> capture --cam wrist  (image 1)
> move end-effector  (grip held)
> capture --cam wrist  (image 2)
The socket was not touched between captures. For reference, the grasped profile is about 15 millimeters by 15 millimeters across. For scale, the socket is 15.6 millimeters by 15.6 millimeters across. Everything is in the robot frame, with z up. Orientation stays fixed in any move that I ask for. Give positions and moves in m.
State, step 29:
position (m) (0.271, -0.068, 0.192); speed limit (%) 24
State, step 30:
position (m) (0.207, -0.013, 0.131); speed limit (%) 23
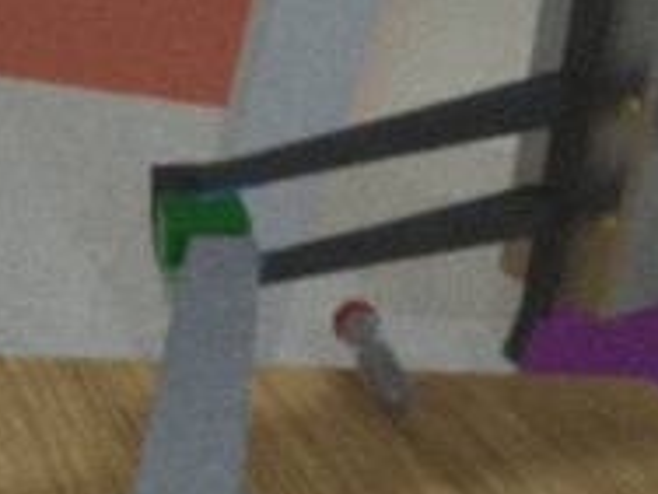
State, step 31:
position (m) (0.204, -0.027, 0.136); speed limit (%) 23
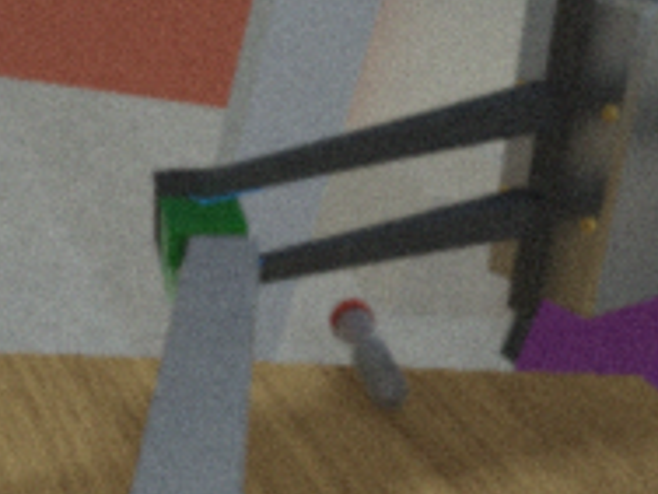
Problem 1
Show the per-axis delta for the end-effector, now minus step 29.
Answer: (-0.067, 0.041, -0.056)
